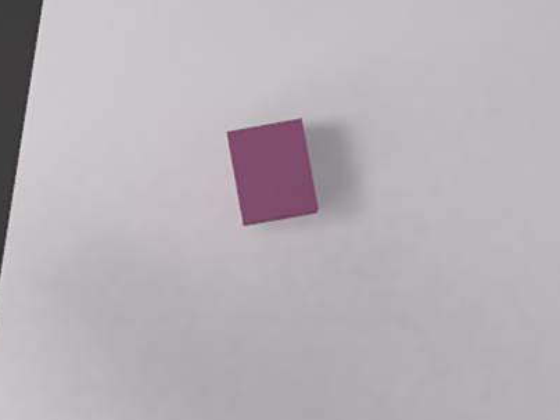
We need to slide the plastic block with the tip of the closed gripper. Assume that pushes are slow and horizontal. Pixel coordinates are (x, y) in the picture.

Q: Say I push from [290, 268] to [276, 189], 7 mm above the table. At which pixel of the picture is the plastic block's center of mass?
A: [272, 172]

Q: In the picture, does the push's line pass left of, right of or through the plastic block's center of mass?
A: Through it

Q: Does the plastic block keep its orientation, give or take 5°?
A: Yes
